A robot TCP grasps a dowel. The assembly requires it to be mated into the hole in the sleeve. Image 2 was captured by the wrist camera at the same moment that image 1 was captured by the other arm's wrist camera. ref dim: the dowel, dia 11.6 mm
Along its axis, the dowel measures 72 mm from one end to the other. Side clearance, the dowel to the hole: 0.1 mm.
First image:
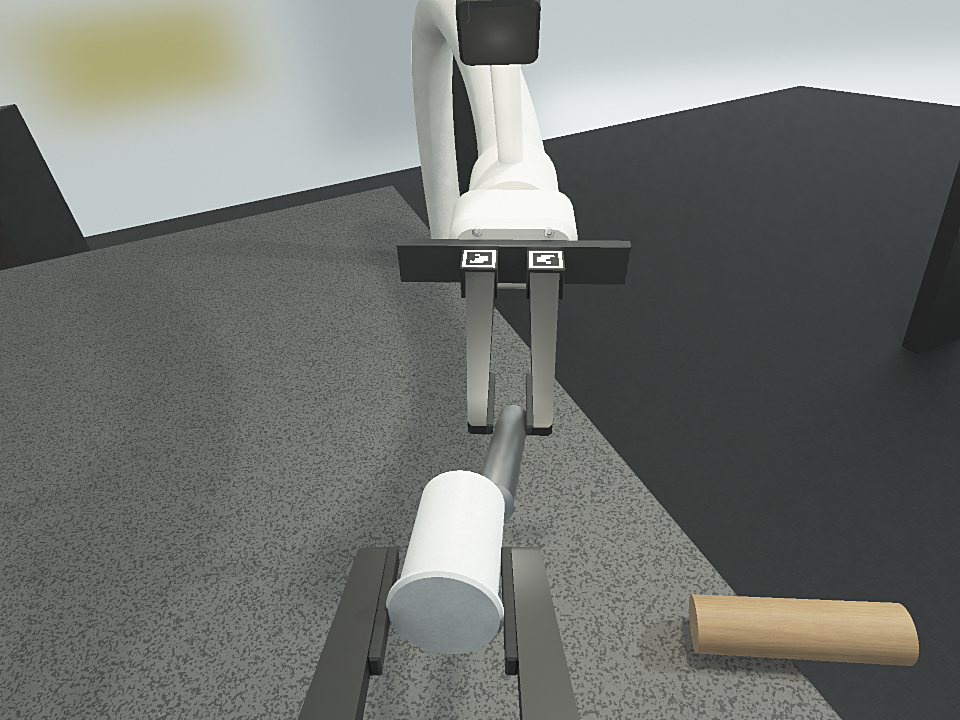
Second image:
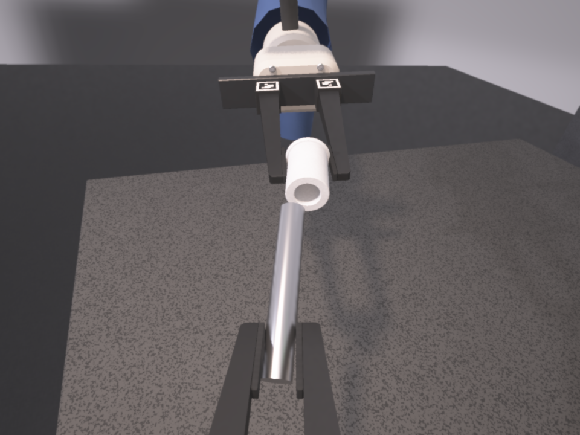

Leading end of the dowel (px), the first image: [491, 504]
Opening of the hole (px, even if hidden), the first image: [463, 502]
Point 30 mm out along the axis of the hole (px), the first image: [474, 432]
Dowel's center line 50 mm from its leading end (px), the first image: [508, 439]
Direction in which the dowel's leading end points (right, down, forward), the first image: [-0.13, 0.20, -0.97]
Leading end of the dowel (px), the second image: [292, 209]
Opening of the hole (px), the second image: [307, 194]
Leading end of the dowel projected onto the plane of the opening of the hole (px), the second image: [292, 202]
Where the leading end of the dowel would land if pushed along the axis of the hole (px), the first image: [490, 518]

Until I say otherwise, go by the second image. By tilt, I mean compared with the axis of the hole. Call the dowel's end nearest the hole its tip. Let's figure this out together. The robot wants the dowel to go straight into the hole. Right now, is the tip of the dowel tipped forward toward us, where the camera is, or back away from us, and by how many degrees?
Forward toward us, 16 degrees.

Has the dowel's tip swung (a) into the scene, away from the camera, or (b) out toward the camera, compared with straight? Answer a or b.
b

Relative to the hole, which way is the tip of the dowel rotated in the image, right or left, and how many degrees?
Right, 2 degrees

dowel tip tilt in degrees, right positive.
2

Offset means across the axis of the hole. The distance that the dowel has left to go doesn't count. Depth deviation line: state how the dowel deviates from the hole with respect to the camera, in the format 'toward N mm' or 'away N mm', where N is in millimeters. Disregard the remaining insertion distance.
away 5 mm

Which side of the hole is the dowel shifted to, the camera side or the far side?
The far side, 5 mm.

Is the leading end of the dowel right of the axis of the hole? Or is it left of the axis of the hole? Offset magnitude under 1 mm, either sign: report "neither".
Left

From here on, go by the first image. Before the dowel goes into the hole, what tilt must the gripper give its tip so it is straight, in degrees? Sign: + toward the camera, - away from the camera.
-16°

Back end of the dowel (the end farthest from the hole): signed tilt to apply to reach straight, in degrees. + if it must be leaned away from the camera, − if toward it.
-16°

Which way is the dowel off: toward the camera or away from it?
Away from the camera, 4 mm.

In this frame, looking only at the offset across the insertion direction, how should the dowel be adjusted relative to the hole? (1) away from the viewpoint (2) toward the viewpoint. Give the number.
2

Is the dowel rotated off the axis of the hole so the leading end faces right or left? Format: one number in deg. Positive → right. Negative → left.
-4
